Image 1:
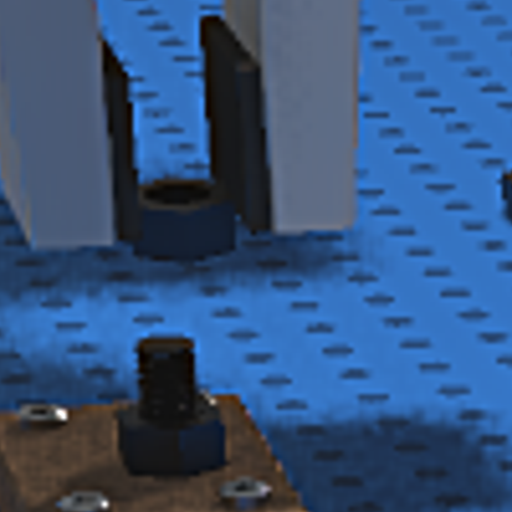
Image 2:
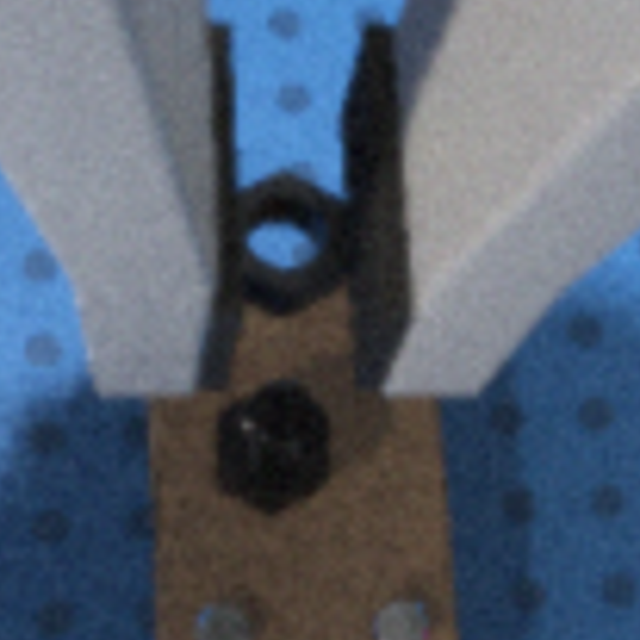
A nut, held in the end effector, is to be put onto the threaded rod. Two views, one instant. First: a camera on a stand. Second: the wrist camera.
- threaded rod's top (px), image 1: (164, 342)
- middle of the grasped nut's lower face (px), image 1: (181, 246)
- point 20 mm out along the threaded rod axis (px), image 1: (149, 140)
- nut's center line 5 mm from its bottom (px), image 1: (177, 195)
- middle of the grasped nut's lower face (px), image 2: (279, 260)
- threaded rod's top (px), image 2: (283, 411)
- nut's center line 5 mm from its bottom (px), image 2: (285, 230)
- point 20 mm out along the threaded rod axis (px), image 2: (310, 315)
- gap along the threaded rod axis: 11.9 mm
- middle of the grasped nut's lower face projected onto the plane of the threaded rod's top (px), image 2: (265, 319)
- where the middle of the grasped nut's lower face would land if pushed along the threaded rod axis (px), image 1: (189, 367)
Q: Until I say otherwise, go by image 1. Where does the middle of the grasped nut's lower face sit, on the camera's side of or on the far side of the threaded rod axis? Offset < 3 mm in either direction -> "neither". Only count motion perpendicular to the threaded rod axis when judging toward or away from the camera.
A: camera's side
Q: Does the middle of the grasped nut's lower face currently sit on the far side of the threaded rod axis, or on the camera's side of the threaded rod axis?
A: camera's side
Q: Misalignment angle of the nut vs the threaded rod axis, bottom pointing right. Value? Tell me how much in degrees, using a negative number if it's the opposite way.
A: 0
